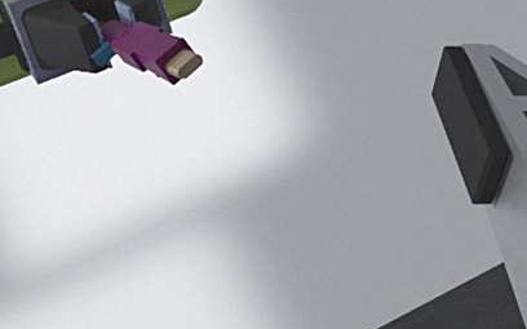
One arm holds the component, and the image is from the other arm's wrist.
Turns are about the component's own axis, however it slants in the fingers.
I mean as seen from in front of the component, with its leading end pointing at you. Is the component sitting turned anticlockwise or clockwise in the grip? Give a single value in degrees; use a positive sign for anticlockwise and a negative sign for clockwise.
+19.0
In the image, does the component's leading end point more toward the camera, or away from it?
toward
